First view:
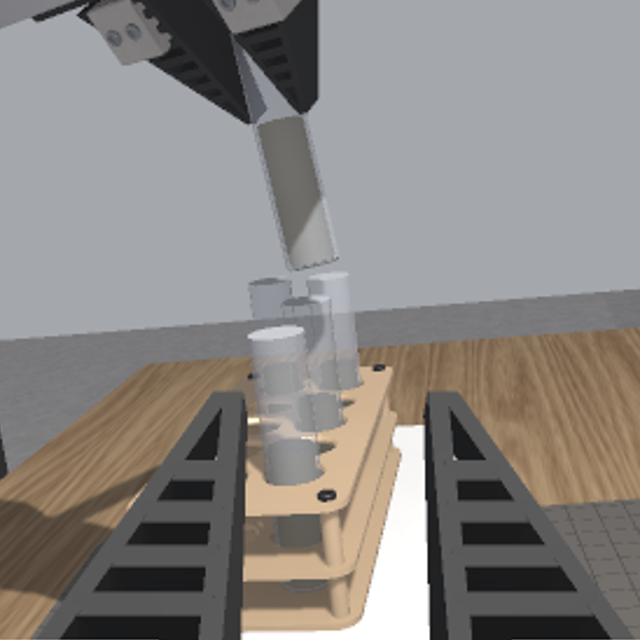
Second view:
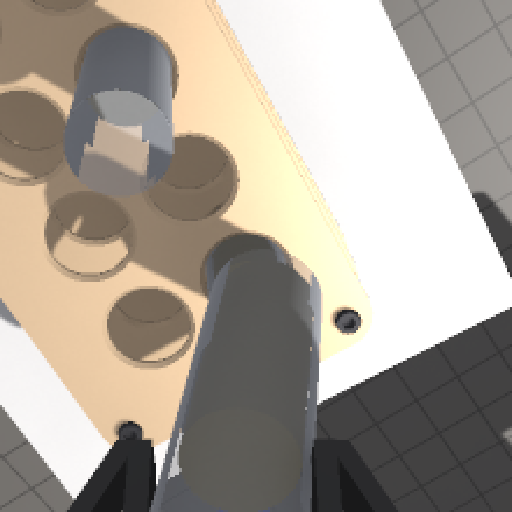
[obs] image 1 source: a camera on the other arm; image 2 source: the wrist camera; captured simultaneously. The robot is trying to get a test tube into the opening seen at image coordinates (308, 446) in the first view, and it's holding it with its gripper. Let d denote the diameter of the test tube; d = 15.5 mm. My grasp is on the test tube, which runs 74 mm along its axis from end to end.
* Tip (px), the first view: (313, 265)
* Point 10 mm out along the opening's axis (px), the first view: (304, 414)
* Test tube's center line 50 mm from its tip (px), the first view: (272, 90)
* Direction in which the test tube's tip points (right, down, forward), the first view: [0.23, 0.97, 0.12]
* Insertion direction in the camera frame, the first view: [0.11, 0.97, 0.22]
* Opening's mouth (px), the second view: (189, 180)
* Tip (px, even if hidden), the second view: (267, 298)
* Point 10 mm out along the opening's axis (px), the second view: (191, 199)
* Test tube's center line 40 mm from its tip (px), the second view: (240, 454)
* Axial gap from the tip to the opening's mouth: 55.3 mm
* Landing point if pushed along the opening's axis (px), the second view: (241, 172)
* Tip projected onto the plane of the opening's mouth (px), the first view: (335, 448)

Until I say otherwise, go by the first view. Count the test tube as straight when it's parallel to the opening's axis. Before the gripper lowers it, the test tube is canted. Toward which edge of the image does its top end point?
Left

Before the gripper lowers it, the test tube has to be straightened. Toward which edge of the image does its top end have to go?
Right

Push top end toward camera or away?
toward

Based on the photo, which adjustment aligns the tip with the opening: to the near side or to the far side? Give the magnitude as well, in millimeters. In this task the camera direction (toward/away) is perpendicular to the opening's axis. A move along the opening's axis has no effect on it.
Far side, 5.2 mm

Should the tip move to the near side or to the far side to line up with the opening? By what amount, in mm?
Far side, 5.2 mm

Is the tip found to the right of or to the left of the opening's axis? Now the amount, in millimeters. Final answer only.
Right, 8.0 mm

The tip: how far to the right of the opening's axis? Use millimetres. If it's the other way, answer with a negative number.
8.0

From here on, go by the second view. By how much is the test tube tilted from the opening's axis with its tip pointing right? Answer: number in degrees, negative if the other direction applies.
9

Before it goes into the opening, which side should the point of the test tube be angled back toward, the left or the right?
It should be angled back toward the left.

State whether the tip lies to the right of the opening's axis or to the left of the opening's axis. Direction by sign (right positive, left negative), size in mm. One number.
9.6

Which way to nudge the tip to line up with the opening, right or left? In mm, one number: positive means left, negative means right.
9.6

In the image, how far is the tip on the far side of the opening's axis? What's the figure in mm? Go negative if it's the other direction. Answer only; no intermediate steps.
-0.2
